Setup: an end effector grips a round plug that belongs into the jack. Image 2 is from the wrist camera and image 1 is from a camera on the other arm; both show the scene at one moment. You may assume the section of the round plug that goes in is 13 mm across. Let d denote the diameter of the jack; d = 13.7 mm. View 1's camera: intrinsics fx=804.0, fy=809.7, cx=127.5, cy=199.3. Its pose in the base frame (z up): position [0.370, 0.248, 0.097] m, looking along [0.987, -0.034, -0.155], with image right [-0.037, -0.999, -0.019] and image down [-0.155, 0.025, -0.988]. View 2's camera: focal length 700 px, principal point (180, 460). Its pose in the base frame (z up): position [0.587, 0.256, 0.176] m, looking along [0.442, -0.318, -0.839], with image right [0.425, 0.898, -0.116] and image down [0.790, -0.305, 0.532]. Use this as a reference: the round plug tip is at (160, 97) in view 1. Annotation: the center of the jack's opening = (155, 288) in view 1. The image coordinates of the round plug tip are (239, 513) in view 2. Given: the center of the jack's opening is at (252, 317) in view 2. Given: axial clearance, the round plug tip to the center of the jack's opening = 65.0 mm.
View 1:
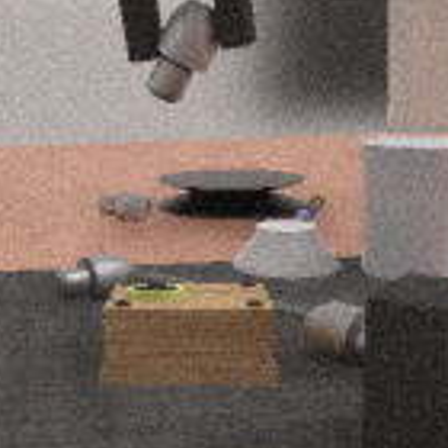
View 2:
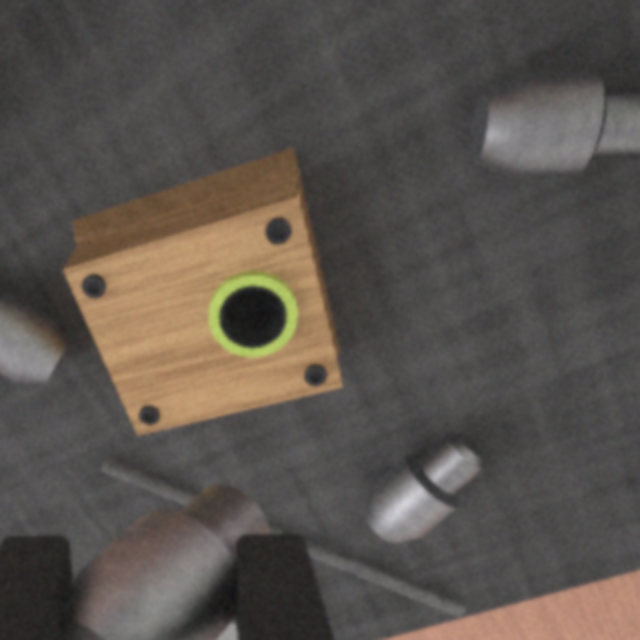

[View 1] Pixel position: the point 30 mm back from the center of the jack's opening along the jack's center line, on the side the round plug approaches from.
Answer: (154, 200)
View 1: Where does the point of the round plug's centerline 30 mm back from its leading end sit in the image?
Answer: (202, 16)
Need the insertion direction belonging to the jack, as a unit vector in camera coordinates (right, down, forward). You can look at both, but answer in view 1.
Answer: [0.01, 1.00, 0.07]
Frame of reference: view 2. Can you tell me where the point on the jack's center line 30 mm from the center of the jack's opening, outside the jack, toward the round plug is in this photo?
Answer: (251, 386)
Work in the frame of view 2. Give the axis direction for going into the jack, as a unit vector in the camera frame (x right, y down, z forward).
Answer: [0.09, -0.60, 0.79]
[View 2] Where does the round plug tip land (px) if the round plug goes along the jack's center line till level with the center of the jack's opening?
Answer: (245, 325)
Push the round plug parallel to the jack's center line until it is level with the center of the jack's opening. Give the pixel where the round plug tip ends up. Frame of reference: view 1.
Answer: (161, 287)
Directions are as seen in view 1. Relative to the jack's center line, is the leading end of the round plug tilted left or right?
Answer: left
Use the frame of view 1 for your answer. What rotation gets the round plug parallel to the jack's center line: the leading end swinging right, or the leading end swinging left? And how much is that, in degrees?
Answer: right, 28.4 deg
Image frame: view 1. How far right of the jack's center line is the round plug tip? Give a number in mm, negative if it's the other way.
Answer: +2.2
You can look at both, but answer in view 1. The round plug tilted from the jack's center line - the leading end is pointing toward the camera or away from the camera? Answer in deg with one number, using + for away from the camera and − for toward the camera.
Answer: +12.3
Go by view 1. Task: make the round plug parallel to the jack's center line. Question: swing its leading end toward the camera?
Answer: yes
